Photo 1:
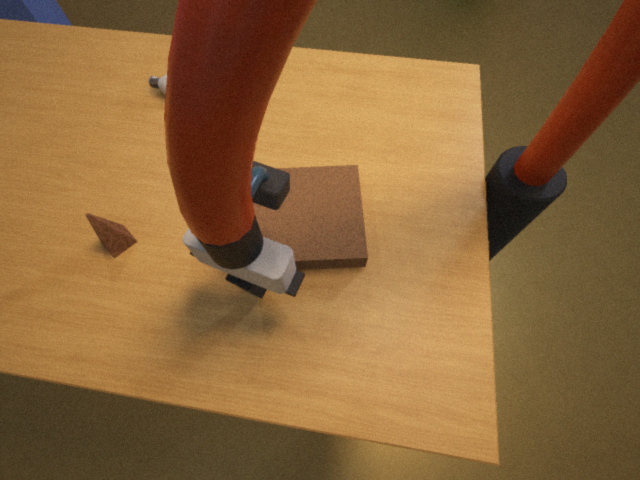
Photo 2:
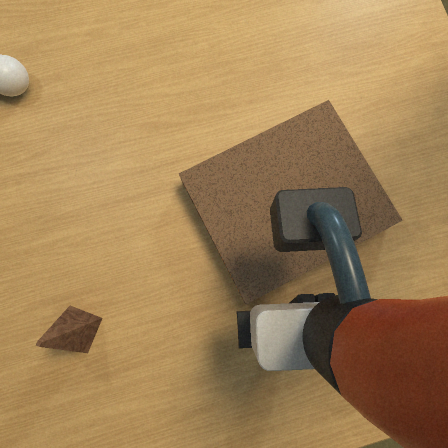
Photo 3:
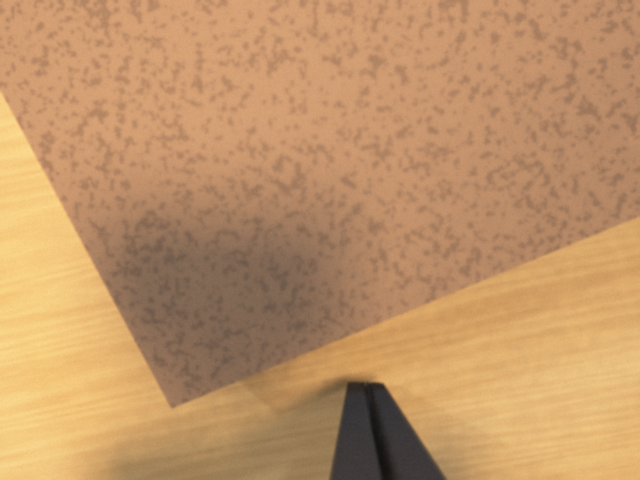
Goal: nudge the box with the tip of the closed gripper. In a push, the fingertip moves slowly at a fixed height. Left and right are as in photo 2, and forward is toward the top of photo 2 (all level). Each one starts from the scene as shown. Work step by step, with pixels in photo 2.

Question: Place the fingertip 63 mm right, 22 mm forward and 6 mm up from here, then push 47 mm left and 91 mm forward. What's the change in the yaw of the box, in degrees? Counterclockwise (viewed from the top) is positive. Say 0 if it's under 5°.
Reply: Center of mass: (286, 200)
Path: (361, 288) to (306, 191)
Looking along the push, its line passes 22 mm right of the center of mass.
Pushing on the right turns it counterclockwise.
Answer: 20

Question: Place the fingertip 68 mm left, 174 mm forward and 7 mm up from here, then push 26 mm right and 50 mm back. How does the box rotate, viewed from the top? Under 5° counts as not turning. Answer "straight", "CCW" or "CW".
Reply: Center of mass: (286, 200)
Path: (219, 130) to (246, 180)
Looking along the push, its line passes 25 mm right of the center of mass.
Pushing on the right turns it counterclockwise.
Answer: CCW

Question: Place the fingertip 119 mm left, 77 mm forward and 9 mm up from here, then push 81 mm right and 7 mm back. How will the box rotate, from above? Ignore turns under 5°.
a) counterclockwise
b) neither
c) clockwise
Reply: Center of mass: (286, 200)
Path: (163, 228) to (250, 235)
Looking along the push, its line passes 36 mm right of the center of mass.
Pushing on the right turns it counterclockwise.
Answer: a

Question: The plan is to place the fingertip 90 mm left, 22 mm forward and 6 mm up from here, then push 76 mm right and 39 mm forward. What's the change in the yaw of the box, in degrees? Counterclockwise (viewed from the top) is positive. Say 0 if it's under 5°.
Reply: Center of mass: (286, 200)
Path: (194, 287) to (276, 244)
Looking along the push, its line passes 33 mm right of the center of mass.
Pushing on the right turns it counterclockwise.
Answer: 13

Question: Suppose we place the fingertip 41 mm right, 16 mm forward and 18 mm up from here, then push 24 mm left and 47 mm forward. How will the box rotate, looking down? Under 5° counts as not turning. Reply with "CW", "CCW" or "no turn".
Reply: Center of mass: (286, 200)
Path: (342, 295) to (312, 241)
Looking along the push, its line passes 1 mm left of the center of mass.
That leaves almost no lever to turn it.
Answer: no turn
